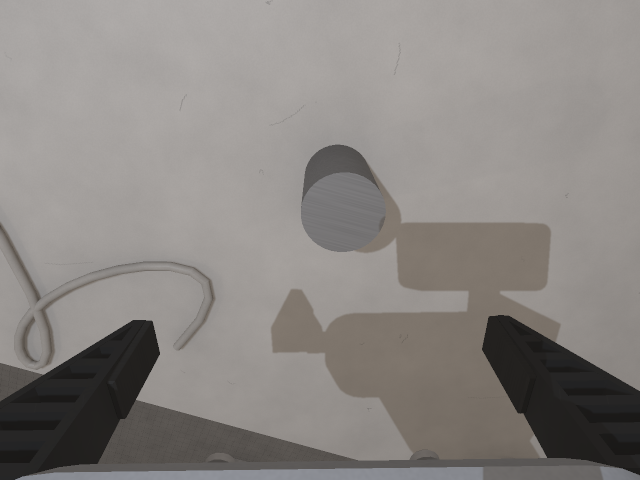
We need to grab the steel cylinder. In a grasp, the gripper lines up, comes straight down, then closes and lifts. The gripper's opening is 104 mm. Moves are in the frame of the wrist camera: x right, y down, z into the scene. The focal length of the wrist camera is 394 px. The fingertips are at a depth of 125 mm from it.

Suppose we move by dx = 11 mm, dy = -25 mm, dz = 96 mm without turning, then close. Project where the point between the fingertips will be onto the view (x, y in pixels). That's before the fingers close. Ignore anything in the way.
[339, 248]

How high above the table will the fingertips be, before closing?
50 mm

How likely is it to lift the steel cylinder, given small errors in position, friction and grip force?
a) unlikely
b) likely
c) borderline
a

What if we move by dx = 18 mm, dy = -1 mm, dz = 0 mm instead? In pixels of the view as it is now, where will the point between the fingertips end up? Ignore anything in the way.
[376, 332]

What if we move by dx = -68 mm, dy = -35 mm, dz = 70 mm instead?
[183, 230]
